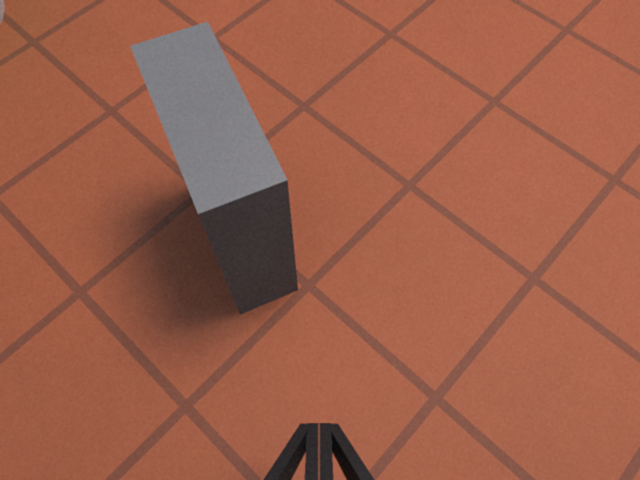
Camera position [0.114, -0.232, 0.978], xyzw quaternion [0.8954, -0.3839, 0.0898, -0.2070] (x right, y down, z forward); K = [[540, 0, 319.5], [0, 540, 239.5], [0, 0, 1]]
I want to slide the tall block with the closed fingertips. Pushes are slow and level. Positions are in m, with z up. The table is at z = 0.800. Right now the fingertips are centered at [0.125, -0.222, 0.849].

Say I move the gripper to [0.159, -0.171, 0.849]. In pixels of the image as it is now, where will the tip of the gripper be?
[270, 202]

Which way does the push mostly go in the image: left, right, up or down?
up

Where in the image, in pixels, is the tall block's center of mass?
[225, 184]

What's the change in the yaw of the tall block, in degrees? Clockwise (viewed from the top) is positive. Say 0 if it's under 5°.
-7
